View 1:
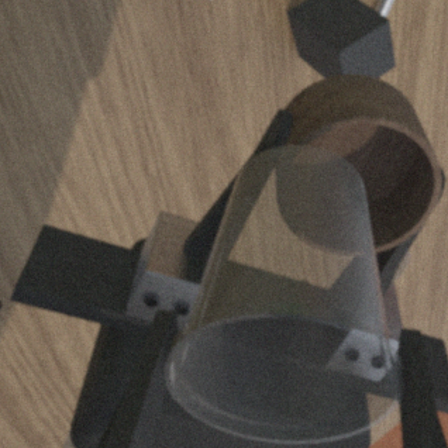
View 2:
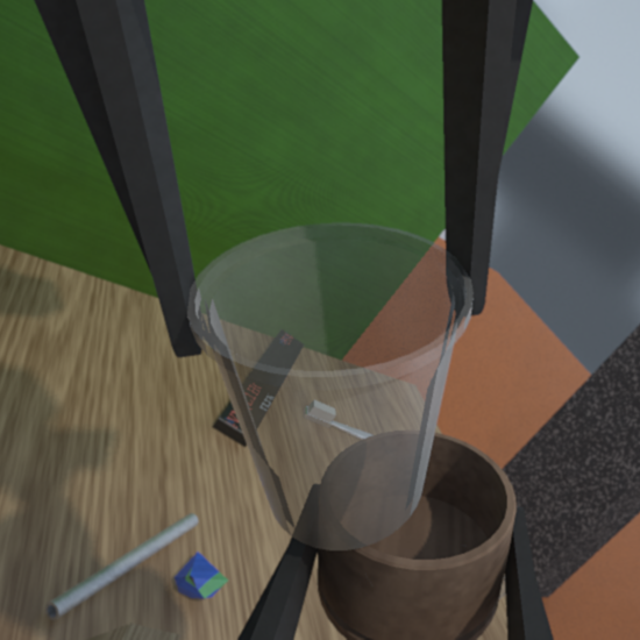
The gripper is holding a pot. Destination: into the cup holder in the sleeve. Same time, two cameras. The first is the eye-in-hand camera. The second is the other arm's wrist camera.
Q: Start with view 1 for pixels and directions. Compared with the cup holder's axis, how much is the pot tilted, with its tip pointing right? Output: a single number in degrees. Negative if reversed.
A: +9
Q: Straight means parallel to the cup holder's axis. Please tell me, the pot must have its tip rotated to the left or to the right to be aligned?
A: To the left.
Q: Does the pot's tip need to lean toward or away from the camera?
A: It needs to lean away from the camera.
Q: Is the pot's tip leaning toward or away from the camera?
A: It's leaning toward the camera.
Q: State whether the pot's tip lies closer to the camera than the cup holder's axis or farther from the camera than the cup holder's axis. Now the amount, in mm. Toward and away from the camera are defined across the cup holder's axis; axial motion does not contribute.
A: 4.4 mm closer
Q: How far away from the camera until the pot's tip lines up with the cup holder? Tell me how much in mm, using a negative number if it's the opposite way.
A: +4.4
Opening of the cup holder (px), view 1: (359, 190)
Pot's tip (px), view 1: (299, 193)
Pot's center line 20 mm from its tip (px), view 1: (293, 269)
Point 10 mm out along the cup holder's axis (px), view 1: (366, 217)
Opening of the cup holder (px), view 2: (418, 486)
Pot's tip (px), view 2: (347, 478)
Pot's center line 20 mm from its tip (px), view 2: (342, 400)
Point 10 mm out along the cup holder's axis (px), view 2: (423, 444)
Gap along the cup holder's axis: 3.4 mm
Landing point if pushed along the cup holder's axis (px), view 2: (346, 492)
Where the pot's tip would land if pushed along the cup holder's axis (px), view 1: (298, 184)
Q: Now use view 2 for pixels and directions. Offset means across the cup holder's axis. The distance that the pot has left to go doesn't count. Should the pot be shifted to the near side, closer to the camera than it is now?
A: No
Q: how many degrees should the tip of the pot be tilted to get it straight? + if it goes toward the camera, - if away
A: +13°
